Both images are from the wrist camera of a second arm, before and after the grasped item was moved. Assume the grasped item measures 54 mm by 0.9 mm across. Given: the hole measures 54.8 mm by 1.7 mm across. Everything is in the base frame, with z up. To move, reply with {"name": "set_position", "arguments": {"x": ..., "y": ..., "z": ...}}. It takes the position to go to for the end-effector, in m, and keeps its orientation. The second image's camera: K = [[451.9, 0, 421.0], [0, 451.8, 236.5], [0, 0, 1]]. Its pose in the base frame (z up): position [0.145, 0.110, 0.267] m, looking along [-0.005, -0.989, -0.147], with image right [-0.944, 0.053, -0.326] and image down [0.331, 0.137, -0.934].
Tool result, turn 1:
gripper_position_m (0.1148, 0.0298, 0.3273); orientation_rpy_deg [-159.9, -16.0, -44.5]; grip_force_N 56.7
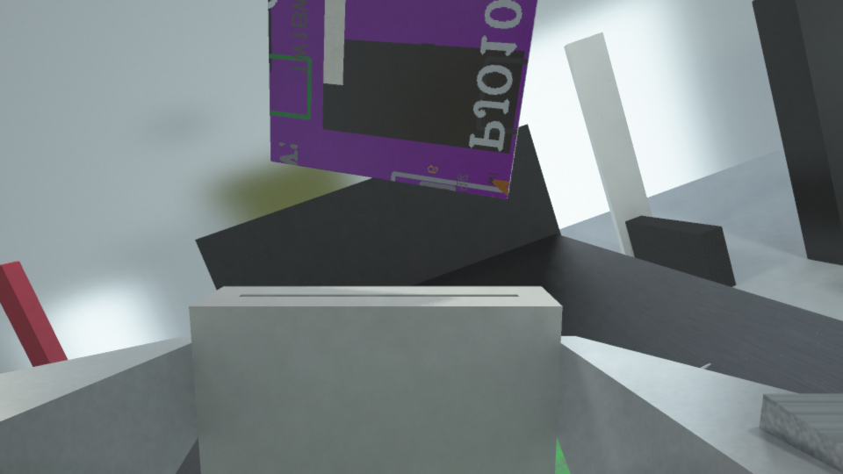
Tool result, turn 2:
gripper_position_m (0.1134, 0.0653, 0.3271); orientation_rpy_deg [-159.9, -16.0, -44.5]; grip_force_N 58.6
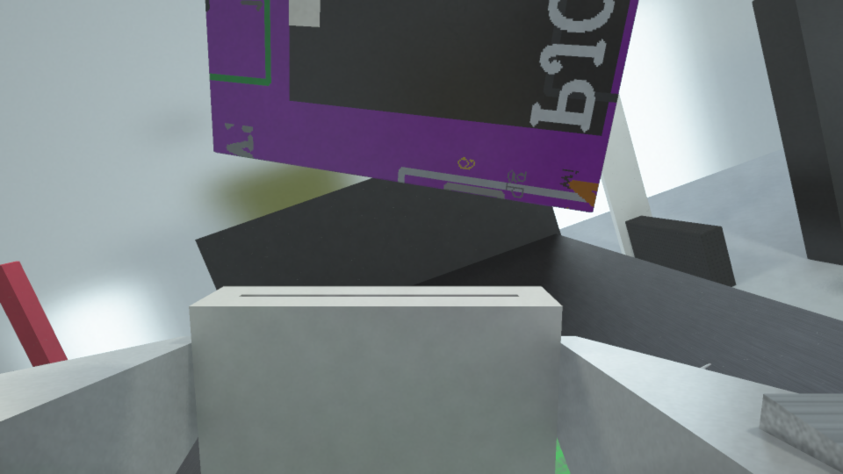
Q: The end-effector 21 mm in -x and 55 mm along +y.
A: {"name": "set_position", "arguments": {"x": 0.0924, "y": 0.1203, "z": 0.3271}}
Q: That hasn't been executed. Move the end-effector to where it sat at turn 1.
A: {"name": "set_position", "arguments": {"x": 0.1148, "y": 0.0298, "z": 0.3273}}
